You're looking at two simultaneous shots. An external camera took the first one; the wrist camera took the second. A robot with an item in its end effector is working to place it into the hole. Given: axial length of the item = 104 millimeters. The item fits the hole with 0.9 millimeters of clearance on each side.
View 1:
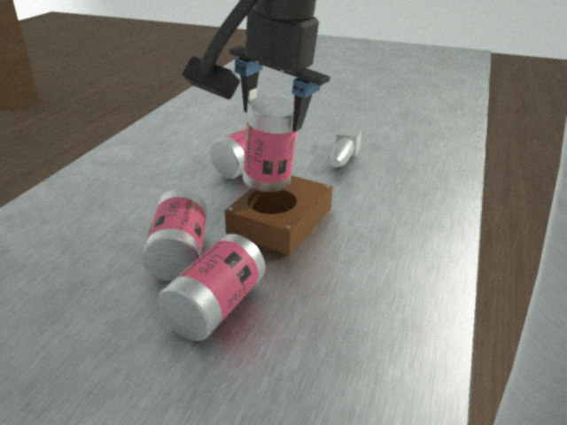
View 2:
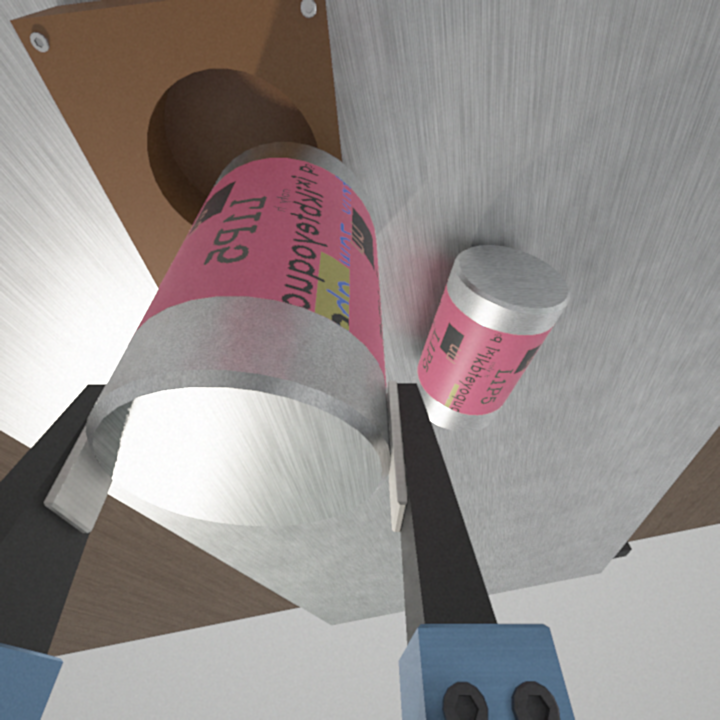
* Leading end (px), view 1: x=266, y=179
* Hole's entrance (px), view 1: x=272, y=200
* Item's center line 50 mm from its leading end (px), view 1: x=270, y=145
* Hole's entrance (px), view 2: x=238, y=169
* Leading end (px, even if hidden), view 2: x=294, y=227
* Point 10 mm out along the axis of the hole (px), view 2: x=236, y=180
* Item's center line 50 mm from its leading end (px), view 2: x=278, y=310
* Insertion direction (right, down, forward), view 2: [-0.12, -0.73, 0.68]
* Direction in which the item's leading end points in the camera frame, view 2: [0.00, -0.74, 0.68]
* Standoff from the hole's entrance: 18 mm
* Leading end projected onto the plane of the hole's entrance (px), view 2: x=294, y=206
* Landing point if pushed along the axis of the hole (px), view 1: x=266, y=191

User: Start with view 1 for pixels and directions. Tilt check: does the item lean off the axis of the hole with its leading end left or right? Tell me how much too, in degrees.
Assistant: Left, 6°

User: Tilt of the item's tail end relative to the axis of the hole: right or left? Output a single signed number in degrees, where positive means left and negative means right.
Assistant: -6

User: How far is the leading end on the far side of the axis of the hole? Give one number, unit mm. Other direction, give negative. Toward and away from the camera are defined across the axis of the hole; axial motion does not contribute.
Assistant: 24

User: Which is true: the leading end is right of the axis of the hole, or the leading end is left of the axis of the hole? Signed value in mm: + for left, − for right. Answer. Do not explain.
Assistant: 7

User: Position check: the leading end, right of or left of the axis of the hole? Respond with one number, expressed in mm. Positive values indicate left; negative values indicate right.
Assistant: 7

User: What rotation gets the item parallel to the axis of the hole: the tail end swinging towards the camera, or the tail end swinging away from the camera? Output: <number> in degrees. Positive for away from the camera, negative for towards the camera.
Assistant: 4

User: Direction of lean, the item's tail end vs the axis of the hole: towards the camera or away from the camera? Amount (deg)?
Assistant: Towards, 4°
